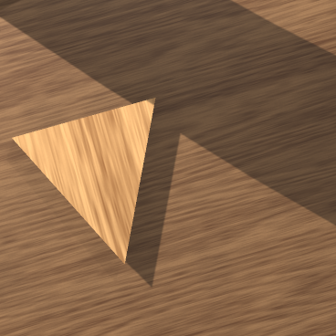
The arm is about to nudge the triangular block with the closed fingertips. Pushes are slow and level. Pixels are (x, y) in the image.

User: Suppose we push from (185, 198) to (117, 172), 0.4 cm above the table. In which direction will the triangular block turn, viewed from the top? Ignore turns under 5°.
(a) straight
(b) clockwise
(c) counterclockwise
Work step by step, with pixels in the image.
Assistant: In the image, it goes mostly left.
The center of mass is at (96, 165).
The push's line passes through the center of mass.
Pushing left, through the center of mass, slides it with almost no turn.
Answer: a
